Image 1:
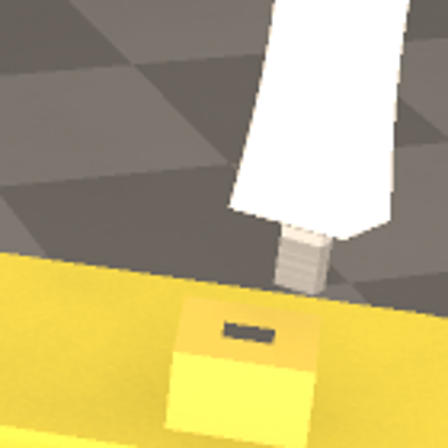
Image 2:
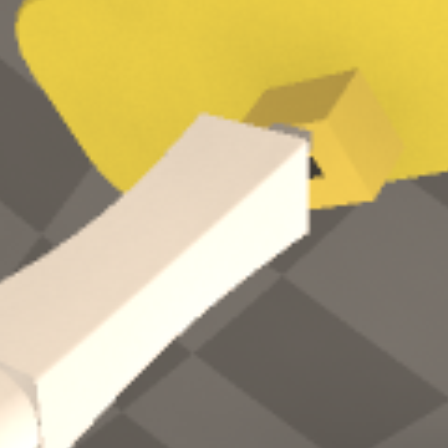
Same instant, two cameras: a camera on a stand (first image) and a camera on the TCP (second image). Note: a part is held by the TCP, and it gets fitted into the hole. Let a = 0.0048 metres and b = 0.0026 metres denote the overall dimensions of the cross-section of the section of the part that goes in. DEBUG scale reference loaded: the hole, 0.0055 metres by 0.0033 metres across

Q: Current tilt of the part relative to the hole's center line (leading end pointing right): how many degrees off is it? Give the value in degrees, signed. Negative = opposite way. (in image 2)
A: +9
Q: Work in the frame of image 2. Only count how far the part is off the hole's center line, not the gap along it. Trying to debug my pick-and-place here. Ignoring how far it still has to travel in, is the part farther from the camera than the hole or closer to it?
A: Closer
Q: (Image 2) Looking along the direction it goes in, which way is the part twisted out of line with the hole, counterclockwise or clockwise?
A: It's twisted 24° clockwise out of line.
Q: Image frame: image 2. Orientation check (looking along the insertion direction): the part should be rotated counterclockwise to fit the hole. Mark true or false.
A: True
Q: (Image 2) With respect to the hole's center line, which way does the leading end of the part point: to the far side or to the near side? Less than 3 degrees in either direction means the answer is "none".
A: Far side
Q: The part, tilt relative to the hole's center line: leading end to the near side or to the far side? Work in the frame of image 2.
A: Far side
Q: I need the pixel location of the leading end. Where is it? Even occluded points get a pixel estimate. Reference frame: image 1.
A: (298,287)
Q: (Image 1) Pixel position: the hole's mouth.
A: (248,333)
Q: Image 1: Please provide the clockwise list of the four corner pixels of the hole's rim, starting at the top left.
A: (224,322), (275,329), (273,344), (222,336)
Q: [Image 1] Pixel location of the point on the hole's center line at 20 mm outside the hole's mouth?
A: (269,166)
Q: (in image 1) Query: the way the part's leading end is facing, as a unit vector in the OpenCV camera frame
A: [-0.10, 0.97, 0.21]
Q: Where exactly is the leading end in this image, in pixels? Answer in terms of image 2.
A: (293,136)
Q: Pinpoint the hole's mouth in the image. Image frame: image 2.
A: (300,169)
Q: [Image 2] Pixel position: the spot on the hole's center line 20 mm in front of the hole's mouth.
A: (218,286)
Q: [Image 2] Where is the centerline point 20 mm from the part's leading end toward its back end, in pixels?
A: (193,227)
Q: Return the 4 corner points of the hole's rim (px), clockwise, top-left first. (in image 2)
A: (277,161), (312,155), (324,176), (289,181)
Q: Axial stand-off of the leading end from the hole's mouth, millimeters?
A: 2.8 mm
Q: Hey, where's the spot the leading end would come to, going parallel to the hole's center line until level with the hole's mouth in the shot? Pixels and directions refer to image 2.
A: (304,120)
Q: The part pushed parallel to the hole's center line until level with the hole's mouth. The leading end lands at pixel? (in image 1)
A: (295,309)
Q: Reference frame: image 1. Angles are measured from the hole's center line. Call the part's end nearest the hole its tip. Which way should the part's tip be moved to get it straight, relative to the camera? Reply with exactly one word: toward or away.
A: away
